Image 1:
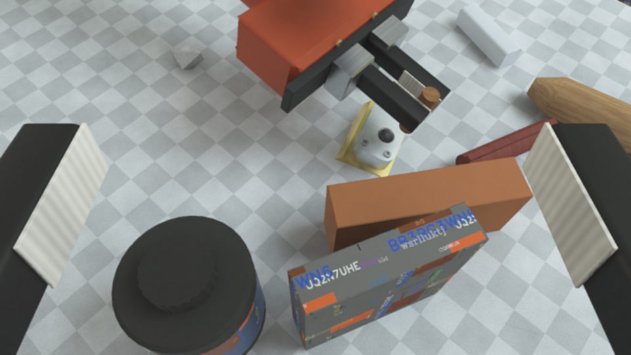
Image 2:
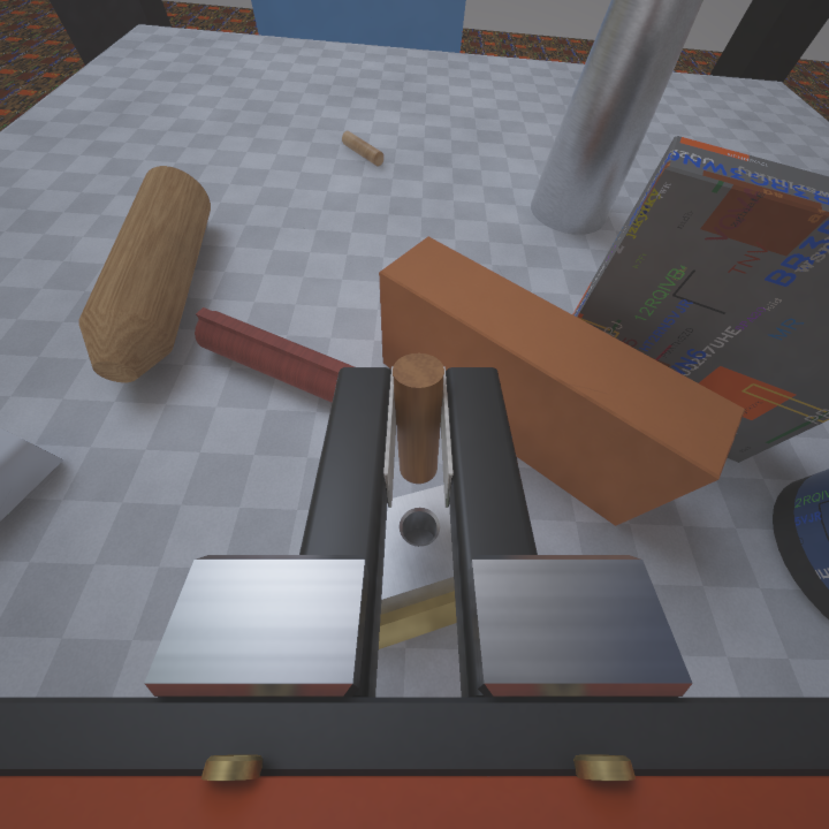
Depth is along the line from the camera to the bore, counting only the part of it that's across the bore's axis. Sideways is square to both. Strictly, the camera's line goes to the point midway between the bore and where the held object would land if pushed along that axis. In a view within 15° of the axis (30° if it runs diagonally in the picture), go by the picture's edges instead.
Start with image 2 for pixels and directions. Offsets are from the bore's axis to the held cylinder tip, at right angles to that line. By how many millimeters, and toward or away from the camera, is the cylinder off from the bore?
8 mm away from the camera.

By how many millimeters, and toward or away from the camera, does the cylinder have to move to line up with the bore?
8 mm toward the camera.
